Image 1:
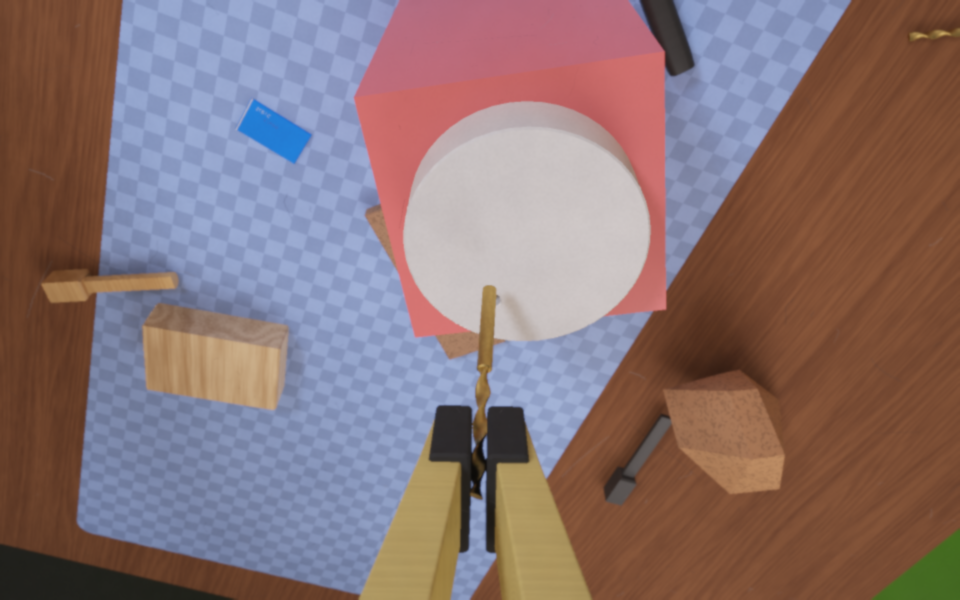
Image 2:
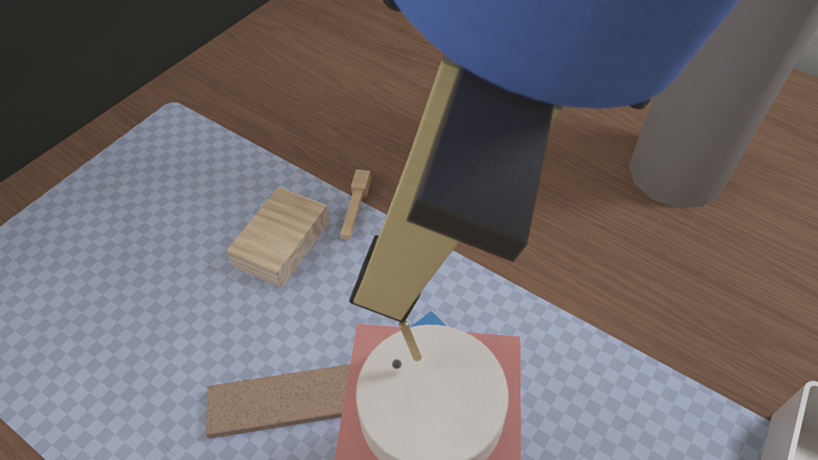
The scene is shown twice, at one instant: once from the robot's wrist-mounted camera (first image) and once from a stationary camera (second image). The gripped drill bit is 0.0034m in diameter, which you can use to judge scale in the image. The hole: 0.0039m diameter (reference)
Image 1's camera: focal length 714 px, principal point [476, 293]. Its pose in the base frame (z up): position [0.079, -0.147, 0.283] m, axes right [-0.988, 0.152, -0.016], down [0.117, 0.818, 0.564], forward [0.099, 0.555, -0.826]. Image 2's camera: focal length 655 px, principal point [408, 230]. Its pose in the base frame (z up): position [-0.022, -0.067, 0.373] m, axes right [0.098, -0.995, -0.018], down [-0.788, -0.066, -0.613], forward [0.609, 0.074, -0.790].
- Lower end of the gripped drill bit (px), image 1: [489, 288]
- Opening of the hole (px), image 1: [492, 300]
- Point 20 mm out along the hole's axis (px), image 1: [493, 351]
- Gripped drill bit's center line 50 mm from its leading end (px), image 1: [476, 485]
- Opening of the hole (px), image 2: [396, 363]
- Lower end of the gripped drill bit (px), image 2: [417, 358]
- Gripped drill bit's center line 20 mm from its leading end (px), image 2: [405, 328]
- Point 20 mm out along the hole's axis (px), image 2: [394, 339]
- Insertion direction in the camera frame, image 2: [0.02, 0.61, 0.79]
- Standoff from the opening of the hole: 7.1 mm
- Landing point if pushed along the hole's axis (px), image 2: [417, 366]
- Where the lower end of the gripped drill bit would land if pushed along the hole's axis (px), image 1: [489, 272]
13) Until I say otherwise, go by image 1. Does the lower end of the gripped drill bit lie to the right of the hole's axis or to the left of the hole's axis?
Left
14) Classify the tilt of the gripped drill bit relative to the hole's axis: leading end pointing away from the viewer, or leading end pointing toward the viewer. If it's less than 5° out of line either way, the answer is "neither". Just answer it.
Toward
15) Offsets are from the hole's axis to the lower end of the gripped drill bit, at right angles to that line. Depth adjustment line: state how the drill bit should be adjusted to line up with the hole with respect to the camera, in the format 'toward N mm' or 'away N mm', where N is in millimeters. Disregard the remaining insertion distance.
away 8.4 mm
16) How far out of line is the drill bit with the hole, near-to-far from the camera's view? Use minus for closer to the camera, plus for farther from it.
-8.4 mm
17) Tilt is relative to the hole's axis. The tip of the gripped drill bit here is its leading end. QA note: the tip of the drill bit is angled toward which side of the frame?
Right
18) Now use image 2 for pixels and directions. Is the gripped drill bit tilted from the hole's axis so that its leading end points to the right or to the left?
Right
